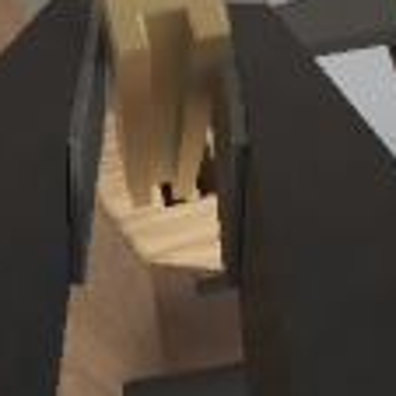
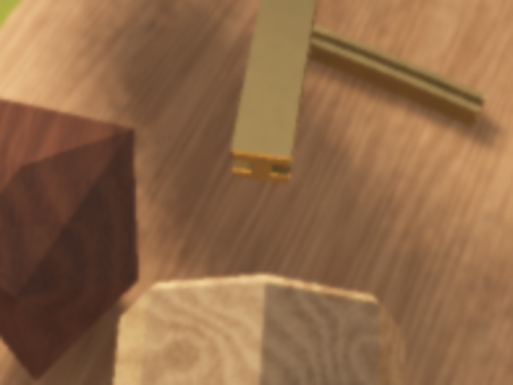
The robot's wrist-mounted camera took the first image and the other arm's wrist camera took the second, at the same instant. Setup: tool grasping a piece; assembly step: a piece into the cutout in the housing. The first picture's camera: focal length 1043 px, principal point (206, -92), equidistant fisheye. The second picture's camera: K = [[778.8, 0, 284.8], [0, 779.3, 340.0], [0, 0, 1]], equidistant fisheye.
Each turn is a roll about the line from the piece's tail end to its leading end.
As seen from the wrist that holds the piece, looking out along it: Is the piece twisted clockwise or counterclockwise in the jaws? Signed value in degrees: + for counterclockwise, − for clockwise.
15
